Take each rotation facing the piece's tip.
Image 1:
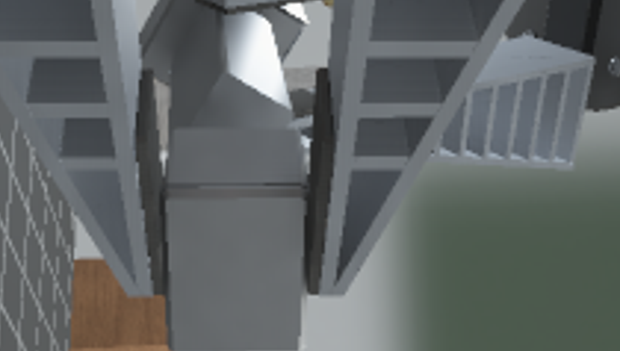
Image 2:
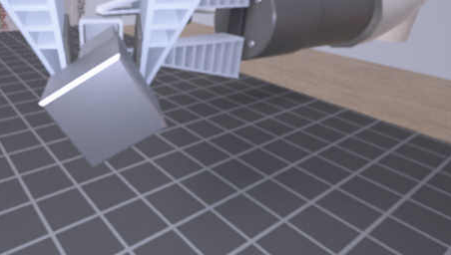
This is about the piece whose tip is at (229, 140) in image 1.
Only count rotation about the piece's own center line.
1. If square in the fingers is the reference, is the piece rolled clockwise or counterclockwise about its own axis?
clockwise

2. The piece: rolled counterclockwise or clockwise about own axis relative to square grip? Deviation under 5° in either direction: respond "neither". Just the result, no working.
clockwise
